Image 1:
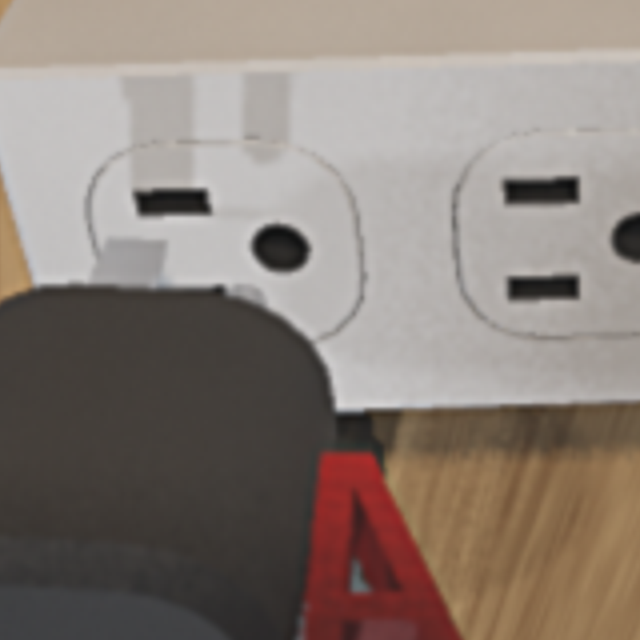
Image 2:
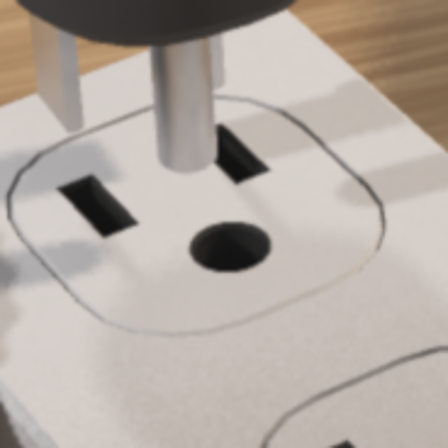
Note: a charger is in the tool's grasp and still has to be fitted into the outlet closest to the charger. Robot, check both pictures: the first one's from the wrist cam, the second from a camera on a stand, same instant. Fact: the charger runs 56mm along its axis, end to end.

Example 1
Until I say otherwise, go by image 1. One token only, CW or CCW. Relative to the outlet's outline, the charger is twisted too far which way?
CW
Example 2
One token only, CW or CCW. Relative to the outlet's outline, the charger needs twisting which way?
CCW
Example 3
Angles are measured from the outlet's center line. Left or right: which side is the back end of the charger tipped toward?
Left
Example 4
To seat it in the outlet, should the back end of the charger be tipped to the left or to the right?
right
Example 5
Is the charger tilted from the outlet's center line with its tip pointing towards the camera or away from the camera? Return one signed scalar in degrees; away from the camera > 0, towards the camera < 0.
1
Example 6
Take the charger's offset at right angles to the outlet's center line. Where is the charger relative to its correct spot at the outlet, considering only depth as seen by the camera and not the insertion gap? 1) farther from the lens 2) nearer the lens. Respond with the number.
1
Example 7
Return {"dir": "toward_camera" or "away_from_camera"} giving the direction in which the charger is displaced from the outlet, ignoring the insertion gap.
{"dir": "away_from_camera"}
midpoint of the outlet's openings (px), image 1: (228, 250)
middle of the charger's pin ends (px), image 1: (192, 296)
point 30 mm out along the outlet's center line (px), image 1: (185, 420)
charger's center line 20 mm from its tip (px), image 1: (153, 408)
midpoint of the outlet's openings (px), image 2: (194, 210)
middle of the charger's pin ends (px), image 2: (157, 124)
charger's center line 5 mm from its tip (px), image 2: (153, 71)
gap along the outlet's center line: 7.2 mm
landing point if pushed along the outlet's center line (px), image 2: (163, 196)
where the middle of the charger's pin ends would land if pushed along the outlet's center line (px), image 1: (202, 259)
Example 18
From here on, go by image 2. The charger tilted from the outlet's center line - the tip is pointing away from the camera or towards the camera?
towards
